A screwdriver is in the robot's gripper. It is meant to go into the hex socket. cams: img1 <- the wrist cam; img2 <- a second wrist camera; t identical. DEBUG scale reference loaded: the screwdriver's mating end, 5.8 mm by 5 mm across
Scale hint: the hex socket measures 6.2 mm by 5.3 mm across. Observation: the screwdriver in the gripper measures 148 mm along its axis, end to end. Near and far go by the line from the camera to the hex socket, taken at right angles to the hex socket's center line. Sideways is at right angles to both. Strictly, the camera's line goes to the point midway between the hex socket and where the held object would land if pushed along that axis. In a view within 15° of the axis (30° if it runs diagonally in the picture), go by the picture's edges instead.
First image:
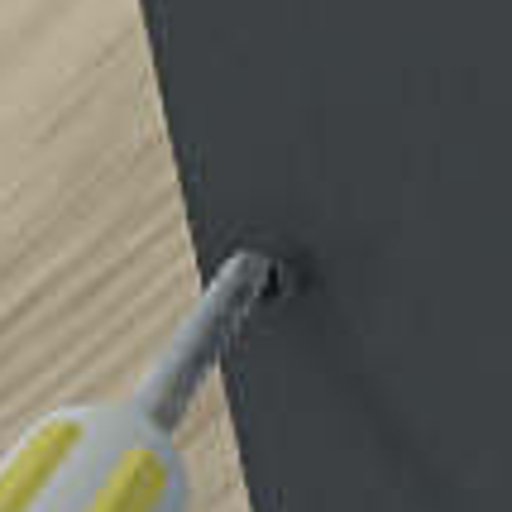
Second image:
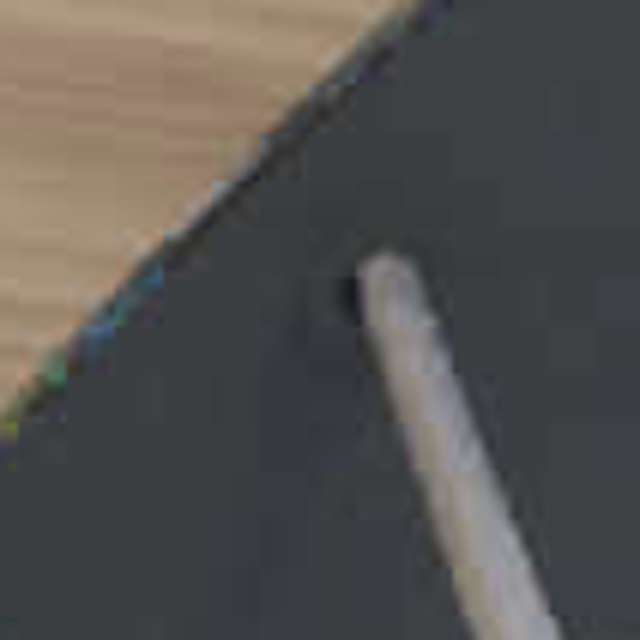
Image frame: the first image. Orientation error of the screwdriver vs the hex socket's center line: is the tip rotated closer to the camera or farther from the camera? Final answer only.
Farther
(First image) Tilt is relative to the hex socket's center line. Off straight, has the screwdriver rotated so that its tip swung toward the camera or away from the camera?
Away from the camera
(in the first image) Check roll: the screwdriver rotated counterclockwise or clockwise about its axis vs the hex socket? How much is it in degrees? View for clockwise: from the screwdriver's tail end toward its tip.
9° clockwise
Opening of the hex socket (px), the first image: [261, 283]
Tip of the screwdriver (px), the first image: [249, 269]
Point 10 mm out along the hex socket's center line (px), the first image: [225, 306]
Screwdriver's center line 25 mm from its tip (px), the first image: [212, 323]
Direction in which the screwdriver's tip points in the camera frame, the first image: [0.00, -0.28, 0.96]
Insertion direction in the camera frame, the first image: [0.31, -0.31, 0.90]
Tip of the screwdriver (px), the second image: [384, 279]
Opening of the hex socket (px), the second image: [365, 294]
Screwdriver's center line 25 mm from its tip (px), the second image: [428, 404]
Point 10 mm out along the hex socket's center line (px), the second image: [357, 317]
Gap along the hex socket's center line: 2 mm
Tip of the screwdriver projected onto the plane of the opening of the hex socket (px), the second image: [386, 274]
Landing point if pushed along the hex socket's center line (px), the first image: [256, 264]
